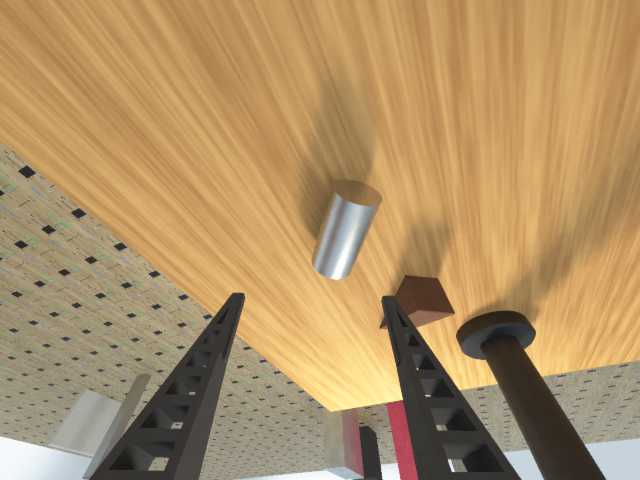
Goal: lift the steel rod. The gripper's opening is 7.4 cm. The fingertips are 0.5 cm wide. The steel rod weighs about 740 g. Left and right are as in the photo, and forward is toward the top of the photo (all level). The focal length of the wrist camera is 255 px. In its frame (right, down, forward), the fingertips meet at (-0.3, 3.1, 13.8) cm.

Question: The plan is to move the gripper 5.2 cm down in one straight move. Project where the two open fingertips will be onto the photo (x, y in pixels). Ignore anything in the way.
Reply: (262, 236) and (367, 238)

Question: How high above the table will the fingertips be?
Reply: 5.4 cm

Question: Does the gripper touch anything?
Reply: No
